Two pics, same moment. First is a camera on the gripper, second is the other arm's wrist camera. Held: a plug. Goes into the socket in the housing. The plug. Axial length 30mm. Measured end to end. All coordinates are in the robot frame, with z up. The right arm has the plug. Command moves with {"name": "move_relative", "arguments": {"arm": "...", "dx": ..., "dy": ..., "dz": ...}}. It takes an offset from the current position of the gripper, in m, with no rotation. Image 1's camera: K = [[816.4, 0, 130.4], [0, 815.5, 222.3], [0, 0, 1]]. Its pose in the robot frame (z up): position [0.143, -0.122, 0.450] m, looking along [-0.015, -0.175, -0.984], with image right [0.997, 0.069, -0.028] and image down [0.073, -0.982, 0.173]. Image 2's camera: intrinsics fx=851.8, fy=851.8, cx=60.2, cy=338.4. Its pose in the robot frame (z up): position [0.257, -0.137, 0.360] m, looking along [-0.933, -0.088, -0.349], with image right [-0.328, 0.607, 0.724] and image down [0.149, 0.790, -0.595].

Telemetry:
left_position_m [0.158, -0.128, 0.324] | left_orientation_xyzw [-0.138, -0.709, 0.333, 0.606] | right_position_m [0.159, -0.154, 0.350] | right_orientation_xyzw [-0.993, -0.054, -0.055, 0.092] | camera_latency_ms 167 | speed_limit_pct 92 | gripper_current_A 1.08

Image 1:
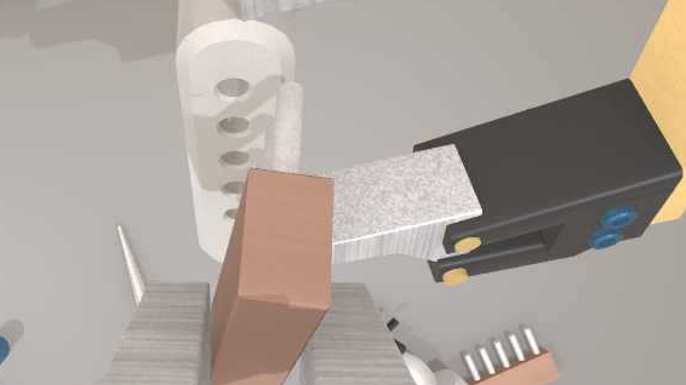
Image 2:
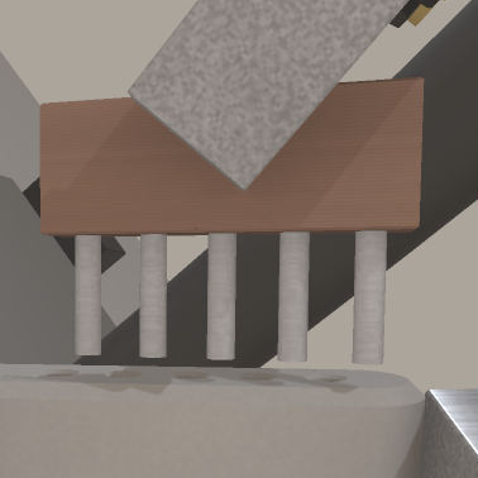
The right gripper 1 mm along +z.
{"name": "move_relative", "arguments": {"arm": "right", "dx": 0.000, "dy": 0.000, "dz": 0.001}}
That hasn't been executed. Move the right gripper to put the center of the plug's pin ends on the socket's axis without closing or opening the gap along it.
{"name": "move_relative", "arguments": {"arm": "right", "dx": -0.004, "dy": -0.003, "dz": -0.003}}
